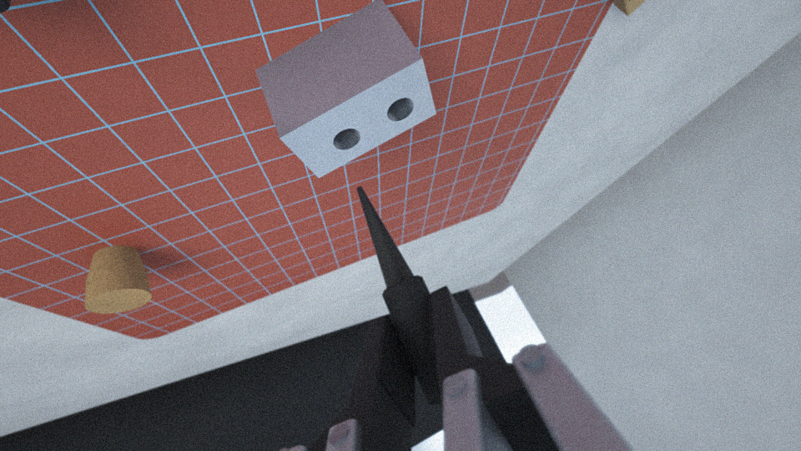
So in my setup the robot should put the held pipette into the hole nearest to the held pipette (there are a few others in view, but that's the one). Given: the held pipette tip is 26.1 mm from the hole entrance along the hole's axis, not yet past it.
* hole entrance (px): (347, 139)
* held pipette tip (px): (359, 187)
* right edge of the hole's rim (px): (360, 133)
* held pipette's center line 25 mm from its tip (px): (386, 250)
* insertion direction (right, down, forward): [-0.40, -0.82, 0.42]
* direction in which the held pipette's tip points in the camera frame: [-0.40, -0.87, 0.28]
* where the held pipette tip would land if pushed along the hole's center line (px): (335, 136)

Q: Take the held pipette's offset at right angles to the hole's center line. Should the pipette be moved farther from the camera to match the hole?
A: Yes

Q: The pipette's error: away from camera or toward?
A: Toward the camera.

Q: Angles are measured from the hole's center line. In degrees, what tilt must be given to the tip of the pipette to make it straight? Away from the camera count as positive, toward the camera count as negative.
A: +9°
